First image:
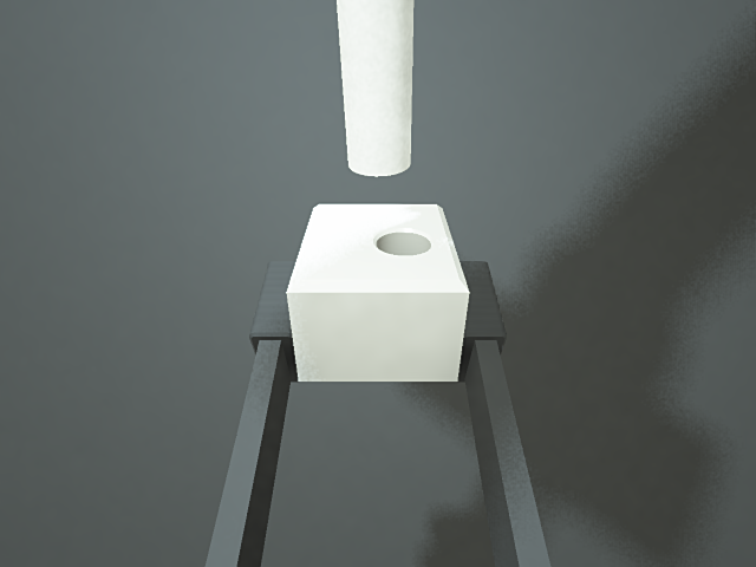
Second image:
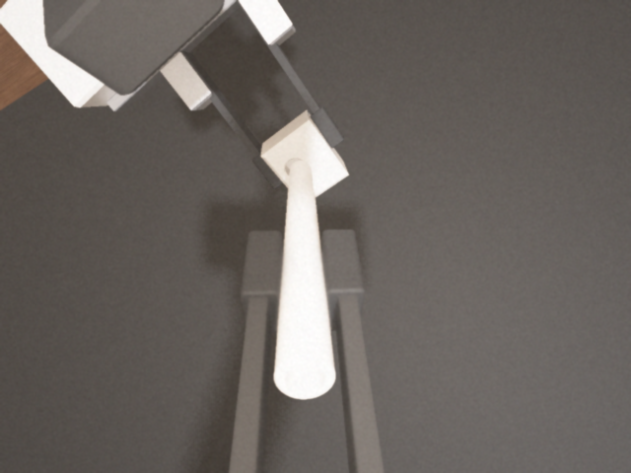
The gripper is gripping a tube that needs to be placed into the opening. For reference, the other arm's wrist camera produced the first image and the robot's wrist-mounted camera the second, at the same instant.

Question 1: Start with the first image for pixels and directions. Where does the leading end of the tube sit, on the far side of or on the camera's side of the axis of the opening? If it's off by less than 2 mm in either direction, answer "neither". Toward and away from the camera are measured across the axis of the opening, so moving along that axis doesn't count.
Camera's side
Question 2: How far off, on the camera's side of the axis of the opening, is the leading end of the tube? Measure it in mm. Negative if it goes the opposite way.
3
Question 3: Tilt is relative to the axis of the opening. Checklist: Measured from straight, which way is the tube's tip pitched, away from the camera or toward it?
The tip is pitched 6° away from the camera.
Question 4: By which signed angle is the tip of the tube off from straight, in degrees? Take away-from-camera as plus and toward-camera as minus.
+6°
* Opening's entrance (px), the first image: (403, 241)
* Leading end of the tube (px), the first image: (379, 163)
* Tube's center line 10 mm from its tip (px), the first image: (377, 100)
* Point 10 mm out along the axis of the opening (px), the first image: (405, 191)
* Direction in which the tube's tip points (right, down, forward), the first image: [0.03, 0.79, 0.61]
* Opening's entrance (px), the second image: (295, 169)
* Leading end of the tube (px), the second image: (300, 171)
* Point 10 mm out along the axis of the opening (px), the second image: (296, 176)
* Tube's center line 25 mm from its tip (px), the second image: (301, 189)
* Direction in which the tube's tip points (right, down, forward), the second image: [-0.04, -0.45, 0.89]
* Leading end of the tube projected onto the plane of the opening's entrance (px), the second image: (299, 159)
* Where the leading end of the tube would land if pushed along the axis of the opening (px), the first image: (379, 248)
